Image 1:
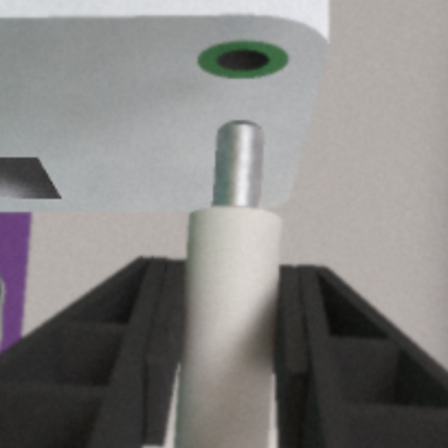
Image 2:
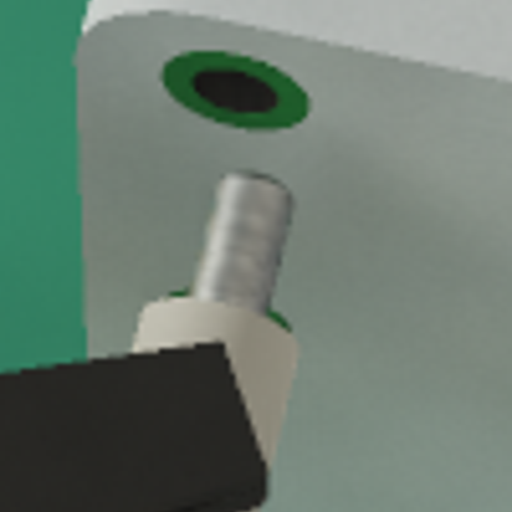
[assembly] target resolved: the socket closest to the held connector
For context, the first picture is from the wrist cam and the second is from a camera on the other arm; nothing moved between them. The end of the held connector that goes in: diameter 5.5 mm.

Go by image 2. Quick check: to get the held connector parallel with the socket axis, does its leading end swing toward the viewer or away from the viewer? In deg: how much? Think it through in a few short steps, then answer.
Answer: Leading end at (258, 184)
10 mm back along its center line: (224, 319)
If it were straight, that would be at (223, 316)
The difference has a component of 3.2 px away from the viewer
At about 6.33 px/mm, that's 3.2 / 6.33 = 0.5 mm
Its rear end leans asin(0.5 / 10) = 3° that way, so its leading end points toward the viewer
Final answer: away, 3 degrees
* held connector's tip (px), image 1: (241, 125)
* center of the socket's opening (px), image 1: (243, 60)
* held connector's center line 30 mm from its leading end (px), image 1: (224, 382)
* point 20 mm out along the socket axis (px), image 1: (241, 233)
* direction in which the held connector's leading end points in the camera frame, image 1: [0.07, -0.99, 0.08]
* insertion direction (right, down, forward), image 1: [0.02, -1.00, 0.08]
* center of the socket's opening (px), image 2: (235, 90)
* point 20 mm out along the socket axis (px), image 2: (165, 352)
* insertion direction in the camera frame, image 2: [0.23, -0.85, 0.47]
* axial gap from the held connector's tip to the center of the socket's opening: 6.5 mm
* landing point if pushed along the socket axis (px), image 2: (279, 100)
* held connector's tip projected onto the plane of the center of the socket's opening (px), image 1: (241, 71)
